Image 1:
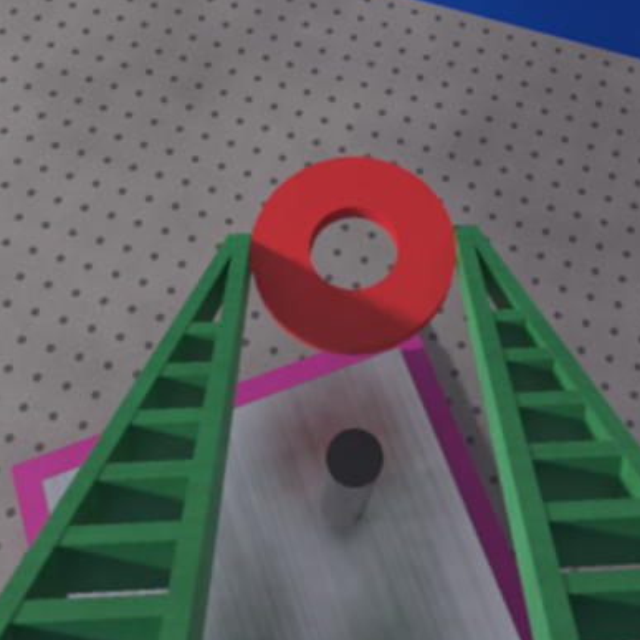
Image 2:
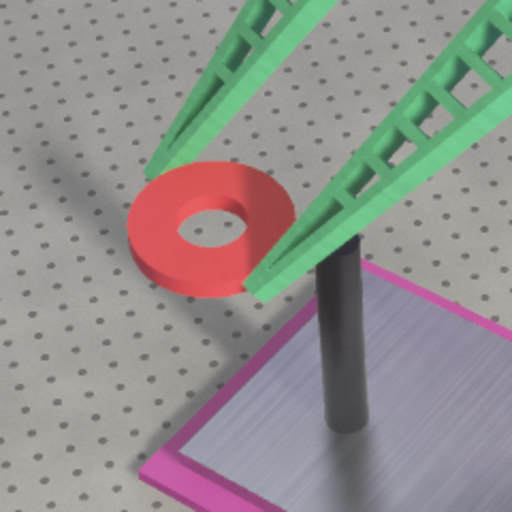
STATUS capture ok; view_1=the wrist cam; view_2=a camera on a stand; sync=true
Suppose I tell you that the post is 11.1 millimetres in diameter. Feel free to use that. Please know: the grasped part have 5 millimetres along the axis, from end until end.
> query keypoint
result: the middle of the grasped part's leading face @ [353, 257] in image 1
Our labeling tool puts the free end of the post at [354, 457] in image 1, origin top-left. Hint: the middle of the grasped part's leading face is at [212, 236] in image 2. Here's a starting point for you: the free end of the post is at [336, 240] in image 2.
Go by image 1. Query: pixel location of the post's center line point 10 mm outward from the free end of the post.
[357, 447]

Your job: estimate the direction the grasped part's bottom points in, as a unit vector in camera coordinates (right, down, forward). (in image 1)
[-0.01, 0.46, 0.89]

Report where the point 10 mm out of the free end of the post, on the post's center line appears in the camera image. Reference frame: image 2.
[334, 209]

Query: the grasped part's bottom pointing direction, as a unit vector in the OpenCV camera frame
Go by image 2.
[0.00, 0.78, 0.63]

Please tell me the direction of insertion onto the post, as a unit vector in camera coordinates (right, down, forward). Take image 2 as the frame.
[0.03, 0.81, 0.59]

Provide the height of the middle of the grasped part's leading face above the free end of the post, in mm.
20.5 mm

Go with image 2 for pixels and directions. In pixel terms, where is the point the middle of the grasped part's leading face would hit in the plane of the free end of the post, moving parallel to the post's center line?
[218, 301]

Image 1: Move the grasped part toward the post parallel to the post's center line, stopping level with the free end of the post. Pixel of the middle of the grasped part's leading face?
[349, 294]

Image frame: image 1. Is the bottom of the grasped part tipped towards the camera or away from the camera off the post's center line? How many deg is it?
away, 1°

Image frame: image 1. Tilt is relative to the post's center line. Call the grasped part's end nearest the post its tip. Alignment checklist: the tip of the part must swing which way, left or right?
left

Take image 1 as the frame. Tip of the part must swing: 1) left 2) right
1

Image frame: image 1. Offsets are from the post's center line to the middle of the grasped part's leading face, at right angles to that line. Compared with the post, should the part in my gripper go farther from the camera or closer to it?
It should go closer to the camera.

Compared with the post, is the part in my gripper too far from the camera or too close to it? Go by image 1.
It's too far from the camera.
